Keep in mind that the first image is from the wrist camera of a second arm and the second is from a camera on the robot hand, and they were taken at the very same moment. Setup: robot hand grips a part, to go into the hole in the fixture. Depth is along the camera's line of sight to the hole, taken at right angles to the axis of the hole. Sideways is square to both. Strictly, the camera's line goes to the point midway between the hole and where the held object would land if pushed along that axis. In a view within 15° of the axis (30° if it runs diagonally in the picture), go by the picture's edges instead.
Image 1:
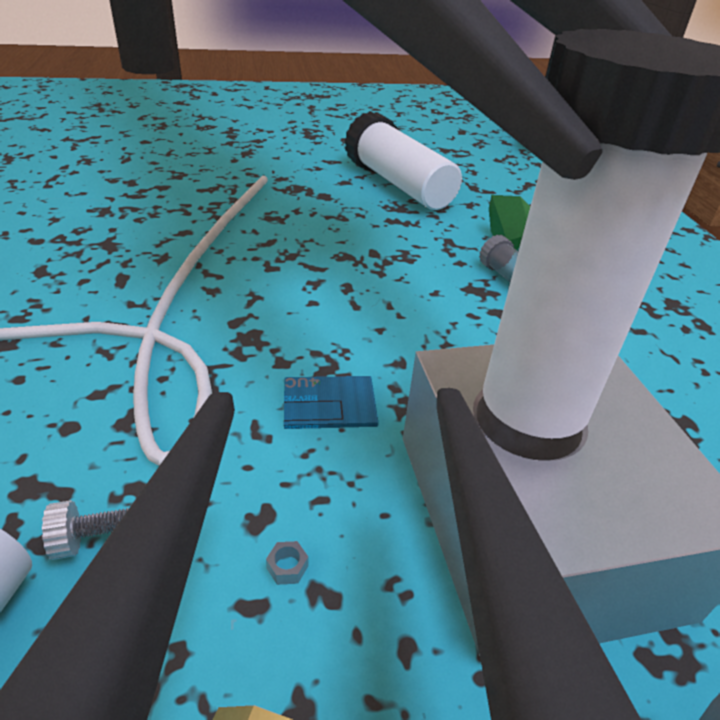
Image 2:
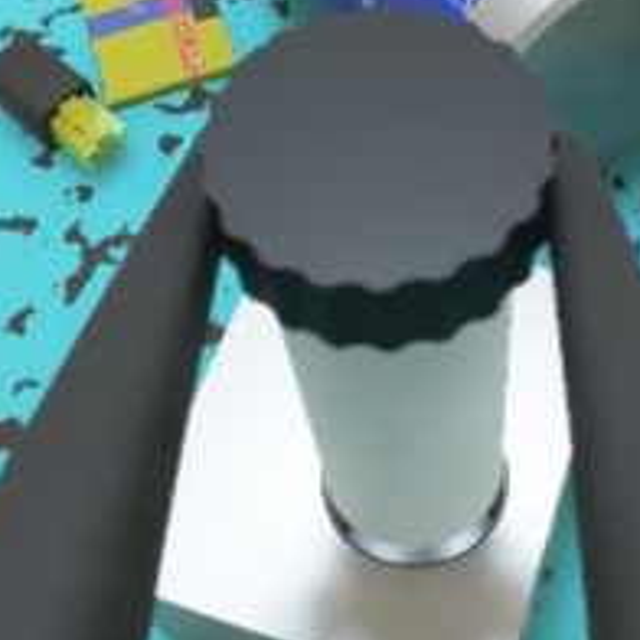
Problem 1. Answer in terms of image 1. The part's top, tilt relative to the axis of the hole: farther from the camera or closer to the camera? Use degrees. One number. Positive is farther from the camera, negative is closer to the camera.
0
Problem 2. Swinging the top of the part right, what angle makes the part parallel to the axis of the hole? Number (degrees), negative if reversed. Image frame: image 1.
0
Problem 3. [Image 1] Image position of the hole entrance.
(529, 417)
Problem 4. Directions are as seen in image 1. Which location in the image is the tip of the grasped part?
(535, 401)
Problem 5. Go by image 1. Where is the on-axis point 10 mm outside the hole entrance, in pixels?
(539, 389)
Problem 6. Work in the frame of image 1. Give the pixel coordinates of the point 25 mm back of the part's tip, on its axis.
(562, 322)
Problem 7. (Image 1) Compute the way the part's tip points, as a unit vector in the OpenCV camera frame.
[-0.06, 0.77, 0.63]
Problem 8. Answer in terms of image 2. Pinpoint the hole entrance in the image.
(415, 478)
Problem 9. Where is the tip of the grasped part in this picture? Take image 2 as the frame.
(413, 465)
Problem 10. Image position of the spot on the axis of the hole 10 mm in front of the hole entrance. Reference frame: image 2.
(412, 454)
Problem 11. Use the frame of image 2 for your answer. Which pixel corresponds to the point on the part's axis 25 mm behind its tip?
(405, 395)
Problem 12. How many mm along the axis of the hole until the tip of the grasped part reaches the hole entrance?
6 mm
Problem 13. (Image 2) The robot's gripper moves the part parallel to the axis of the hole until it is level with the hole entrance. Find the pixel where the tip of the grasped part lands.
(414, 479)
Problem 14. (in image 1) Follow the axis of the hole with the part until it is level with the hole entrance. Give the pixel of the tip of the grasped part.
(529, 417)
